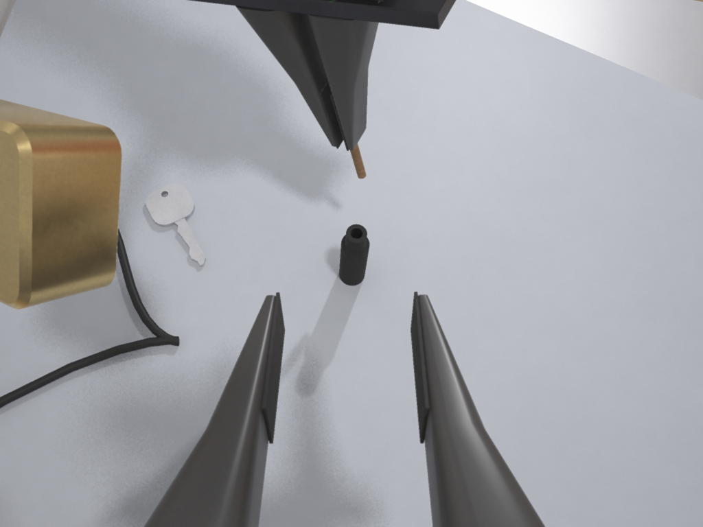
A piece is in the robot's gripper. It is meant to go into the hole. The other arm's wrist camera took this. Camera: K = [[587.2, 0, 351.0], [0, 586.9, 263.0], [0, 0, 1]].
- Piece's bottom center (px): (361, 175)
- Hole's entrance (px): (356, 233)
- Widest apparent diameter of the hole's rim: 12 px
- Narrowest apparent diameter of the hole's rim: 11 px
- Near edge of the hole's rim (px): (356, 238)
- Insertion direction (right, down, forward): [-0.05, 0.43, 0.90]
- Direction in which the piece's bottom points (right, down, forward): [0.20, 0.54, 0.82]
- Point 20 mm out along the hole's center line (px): (359, 212)
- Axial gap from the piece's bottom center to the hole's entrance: 5.4 mm
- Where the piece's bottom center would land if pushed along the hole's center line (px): (361, 181)
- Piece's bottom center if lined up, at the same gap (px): (357, 228)
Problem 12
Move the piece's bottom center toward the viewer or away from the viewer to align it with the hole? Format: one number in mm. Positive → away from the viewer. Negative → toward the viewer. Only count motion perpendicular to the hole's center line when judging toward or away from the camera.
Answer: -29.5
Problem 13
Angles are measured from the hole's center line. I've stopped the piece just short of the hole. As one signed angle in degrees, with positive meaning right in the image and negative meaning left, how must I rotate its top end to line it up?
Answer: 15.1°
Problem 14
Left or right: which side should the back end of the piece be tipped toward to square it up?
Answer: Right
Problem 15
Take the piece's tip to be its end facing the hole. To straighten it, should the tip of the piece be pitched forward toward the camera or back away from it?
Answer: The tip should be pitched back away from the camera.
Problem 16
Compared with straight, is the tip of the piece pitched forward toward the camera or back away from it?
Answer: The tip is pitched forward toward the camera.
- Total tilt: 16.5°
